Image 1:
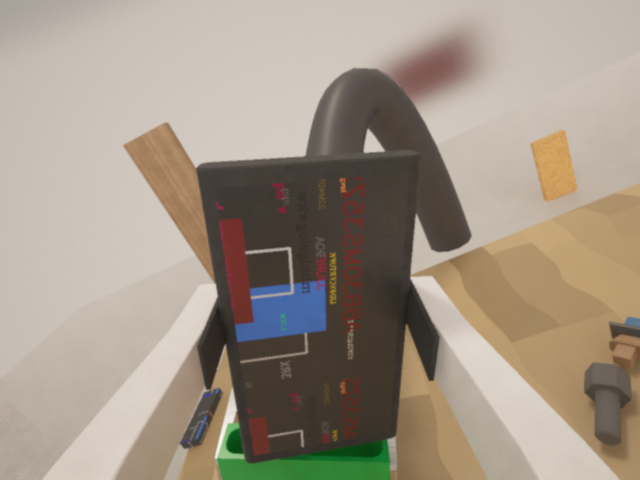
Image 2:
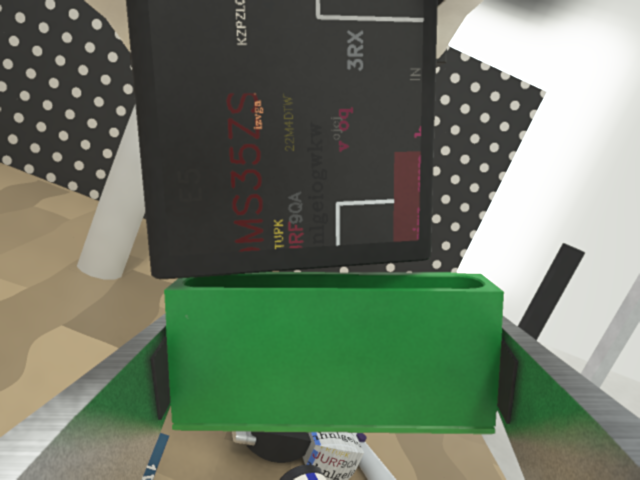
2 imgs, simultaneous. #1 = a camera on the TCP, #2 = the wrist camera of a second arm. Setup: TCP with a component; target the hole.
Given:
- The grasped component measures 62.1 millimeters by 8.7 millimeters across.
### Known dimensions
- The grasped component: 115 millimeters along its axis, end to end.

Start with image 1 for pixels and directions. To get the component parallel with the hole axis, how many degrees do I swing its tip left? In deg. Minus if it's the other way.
-1.2

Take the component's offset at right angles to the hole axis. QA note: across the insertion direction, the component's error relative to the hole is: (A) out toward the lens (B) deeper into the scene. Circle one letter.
A

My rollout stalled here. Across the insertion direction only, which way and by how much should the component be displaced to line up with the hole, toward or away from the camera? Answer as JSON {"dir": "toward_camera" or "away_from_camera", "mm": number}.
{"dir": "away_from_camera", "mm": 3.1}

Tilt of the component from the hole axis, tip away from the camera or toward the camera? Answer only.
toward

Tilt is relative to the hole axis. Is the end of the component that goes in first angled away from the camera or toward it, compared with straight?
toward

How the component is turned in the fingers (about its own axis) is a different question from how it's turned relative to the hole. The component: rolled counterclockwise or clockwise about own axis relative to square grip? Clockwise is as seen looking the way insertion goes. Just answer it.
counterclockwise

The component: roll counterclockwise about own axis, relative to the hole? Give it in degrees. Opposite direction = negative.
13.0
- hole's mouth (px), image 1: (303, 441)
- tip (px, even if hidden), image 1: (322, 441)
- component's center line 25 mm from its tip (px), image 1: (320, 396)
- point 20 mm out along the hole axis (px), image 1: (300, 408)
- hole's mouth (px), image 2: (332, 280)
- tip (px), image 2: (297, 265)
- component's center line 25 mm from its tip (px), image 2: (294, 151)
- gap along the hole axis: 3.0 mm
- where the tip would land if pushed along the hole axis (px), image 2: (297, 278)
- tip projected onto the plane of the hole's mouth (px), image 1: (322, 446)
